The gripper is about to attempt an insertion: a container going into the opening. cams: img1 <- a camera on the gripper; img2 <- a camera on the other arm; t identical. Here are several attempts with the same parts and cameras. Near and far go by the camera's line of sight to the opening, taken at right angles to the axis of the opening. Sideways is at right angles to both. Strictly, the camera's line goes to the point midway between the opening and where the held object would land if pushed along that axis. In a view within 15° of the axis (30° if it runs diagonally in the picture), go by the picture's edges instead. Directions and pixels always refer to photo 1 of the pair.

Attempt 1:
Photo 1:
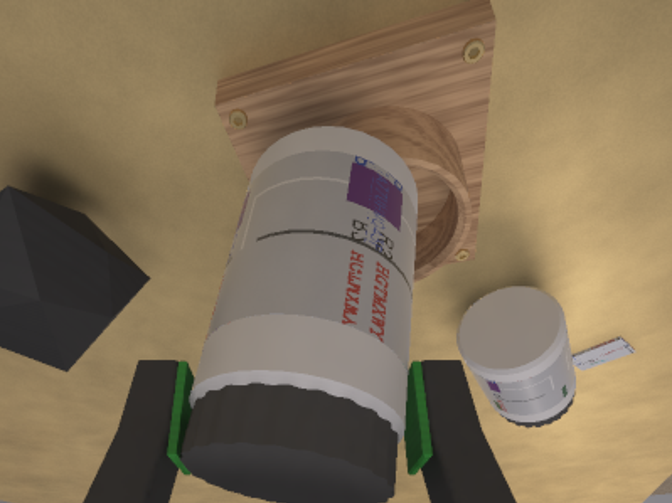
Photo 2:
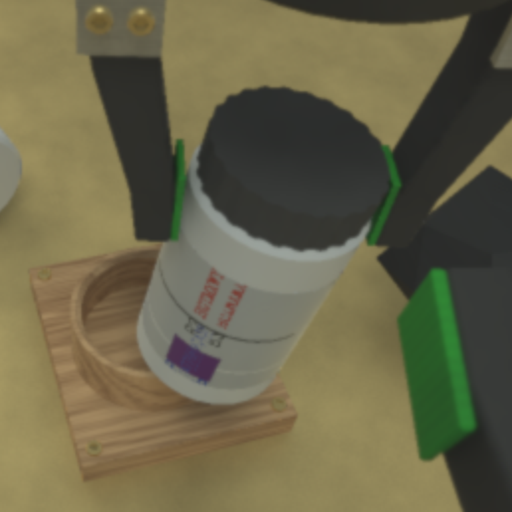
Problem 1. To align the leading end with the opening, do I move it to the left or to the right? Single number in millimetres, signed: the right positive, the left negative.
14
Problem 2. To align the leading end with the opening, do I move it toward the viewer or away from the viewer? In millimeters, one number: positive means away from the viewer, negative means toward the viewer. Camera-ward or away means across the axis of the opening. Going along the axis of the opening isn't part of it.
22
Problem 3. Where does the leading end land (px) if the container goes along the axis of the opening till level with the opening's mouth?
(331, 188)

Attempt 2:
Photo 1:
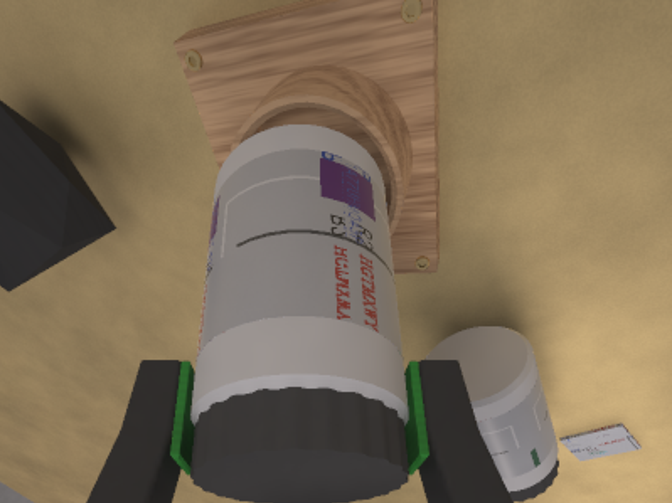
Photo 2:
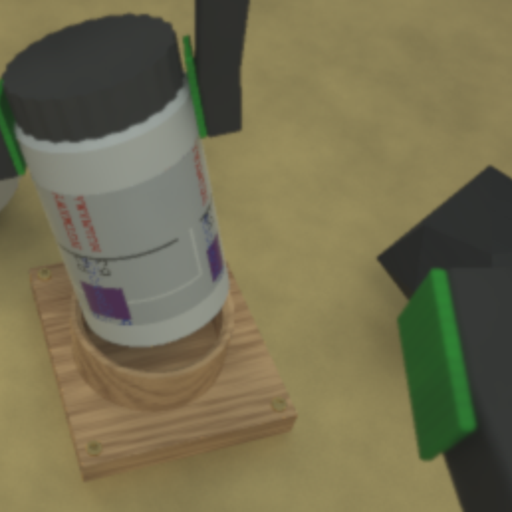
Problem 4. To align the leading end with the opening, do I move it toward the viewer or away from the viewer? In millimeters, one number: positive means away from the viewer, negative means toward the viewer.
6
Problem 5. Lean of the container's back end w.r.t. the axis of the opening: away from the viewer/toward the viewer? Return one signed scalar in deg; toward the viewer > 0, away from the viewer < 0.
-5
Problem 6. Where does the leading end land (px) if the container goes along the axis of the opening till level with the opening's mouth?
(312, 176)

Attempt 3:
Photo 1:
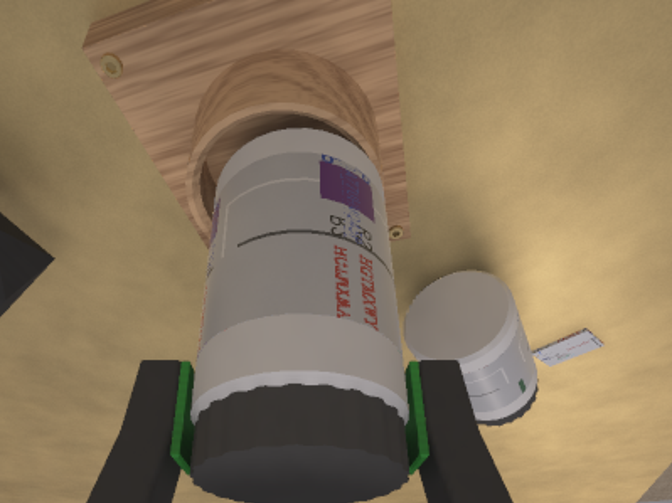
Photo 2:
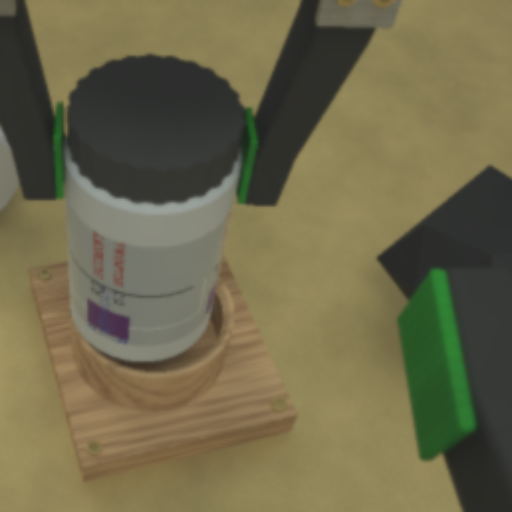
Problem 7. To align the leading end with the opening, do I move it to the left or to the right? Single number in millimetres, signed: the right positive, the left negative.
-4
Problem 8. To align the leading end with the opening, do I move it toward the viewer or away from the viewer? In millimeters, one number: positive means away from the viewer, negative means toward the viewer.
0
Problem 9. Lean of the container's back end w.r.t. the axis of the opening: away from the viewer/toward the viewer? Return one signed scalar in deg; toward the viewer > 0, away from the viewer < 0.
0
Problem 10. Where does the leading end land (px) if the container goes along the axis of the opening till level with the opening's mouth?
(299, 202)

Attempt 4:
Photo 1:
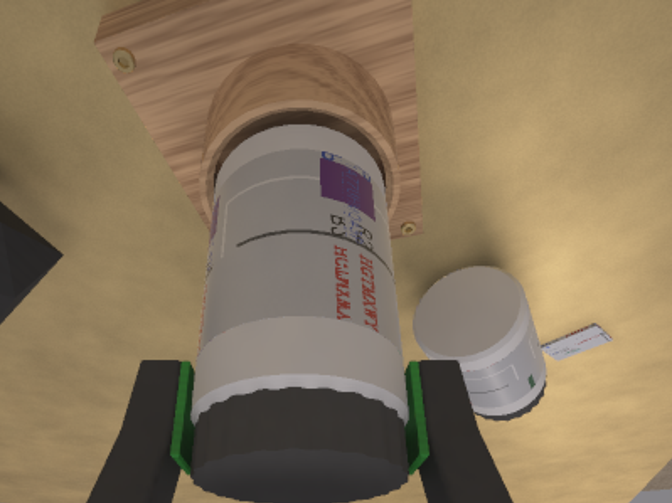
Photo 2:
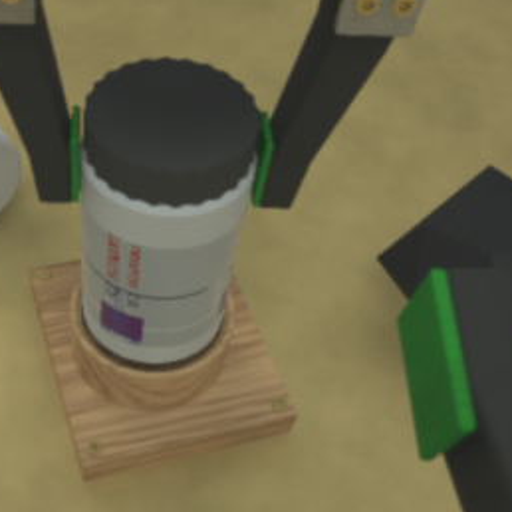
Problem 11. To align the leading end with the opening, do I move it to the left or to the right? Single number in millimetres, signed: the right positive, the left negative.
0
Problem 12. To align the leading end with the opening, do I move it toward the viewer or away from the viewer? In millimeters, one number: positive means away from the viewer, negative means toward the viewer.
0
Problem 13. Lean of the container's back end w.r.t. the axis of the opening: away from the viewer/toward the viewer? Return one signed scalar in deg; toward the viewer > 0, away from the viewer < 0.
0
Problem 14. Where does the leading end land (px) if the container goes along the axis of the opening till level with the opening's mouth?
(299, 200)

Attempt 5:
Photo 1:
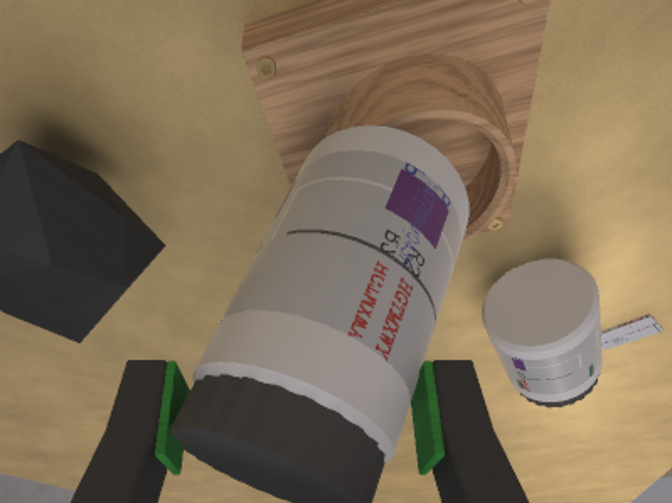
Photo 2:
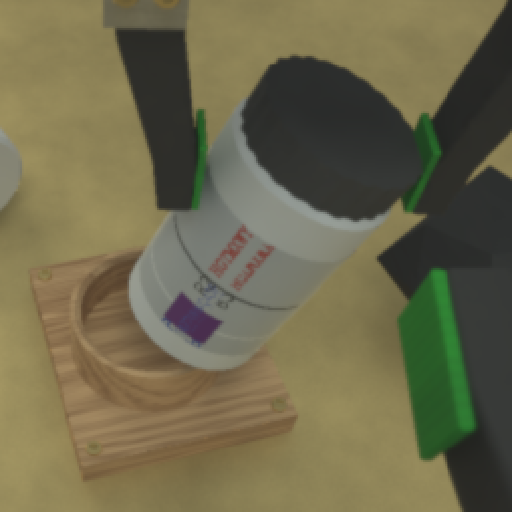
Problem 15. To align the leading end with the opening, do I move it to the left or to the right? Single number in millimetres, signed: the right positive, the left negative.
10
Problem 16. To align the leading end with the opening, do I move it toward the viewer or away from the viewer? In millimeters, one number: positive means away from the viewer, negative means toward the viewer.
13
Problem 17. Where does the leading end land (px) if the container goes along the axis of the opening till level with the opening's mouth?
(379, 173)

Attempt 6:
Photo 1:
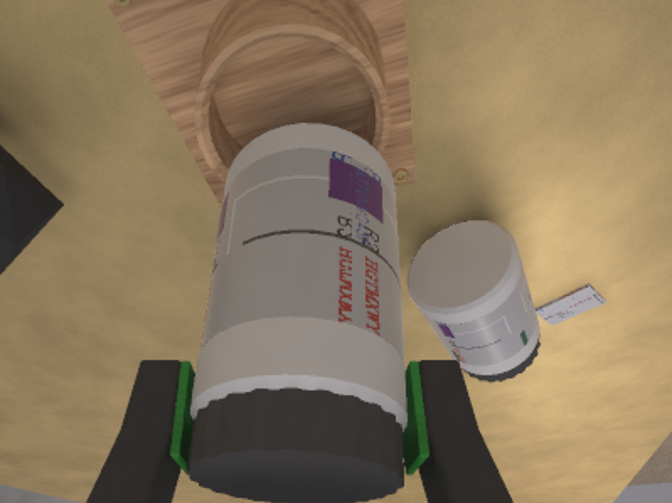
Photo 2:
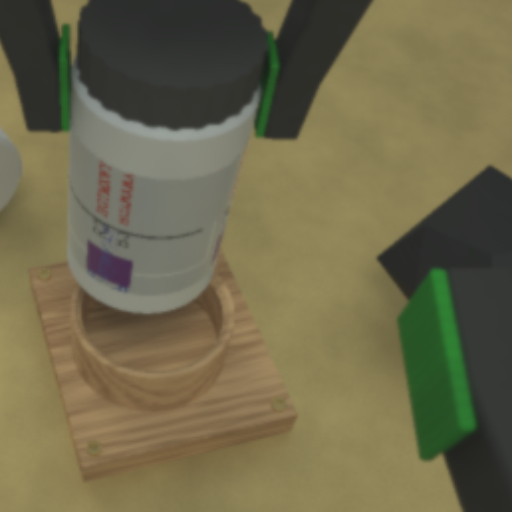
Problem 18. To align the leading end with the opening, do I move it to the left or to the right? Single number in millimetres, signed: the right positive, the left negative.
-5
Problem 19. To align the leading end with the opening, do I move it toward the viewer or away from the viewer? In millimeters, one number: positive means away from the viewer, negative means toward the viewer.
-5
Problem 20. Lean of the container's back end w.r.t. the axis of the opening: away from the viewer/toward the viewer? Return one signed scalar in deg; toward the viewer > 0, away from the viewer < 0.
0
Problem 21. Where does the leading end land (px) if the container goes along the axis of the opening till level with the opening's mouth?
(309, 149)
